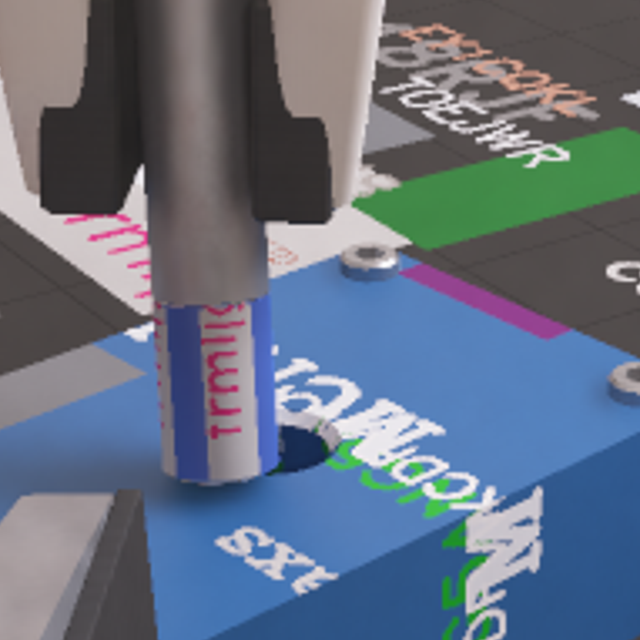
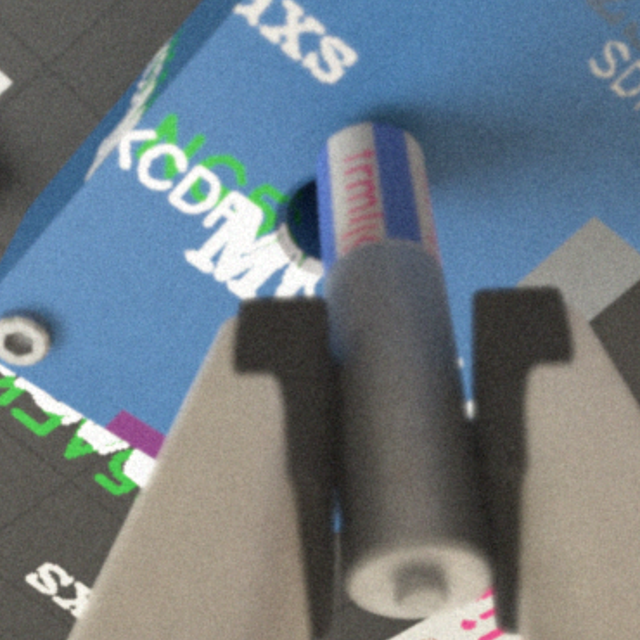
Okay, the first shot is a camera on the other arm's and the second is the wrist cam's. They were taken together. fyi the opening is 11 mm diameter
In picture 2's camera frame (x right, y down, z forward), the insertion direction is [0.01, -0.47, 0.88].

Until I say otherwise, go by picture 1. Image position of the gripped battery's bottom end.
(221, 469)

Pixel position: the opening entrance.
(271, 440)

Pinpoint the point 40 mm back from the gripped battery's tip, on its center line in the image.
(195, 26)

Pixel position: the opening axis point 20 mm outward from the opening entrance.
(264, 246)

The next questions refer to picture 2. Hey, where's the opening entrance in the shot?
(337, 225)

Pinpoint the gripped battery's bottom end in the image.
(369, 162)

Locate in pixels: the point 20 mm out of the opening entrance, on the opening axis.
(336, 344)

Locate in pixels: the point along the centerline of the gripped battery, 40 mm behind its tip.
(414, 530)

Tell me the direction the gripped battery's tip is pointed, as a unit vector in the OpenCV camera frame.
[-0.05, -0.65, 0.76]

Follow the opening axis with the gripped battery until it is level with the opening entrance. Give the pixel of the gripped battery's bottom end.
(369, 156)

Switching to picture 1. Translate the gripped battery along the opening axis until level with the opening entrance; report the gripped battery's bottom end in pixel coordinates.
(222, 481)

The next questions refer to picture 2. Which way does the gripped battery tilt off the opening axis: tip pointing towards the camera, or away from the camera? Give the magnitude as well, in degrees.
Towards, 13°

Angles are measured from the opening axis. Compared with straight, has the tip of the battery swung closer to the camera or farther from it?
closer

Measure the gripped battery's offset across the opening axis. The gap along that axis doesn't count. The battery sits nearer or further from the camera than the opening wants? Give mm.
Nearer, 8 mm.

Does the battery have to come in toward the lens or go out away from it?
out

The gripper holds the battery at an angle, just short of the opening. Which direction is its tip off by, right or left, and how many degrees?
Left, 3 degrees

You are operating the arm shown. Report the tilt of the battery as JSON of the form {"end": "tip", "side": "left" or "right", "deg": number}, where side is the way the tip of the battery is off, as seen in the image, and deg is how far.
{"end": "tip", "side": "left", "deg": 3}

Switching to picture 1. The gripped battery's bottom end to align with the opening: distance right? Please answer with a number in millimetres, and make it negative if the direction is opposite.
5

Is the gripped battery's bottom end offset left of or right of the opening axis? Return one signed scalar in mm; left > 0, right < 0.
5
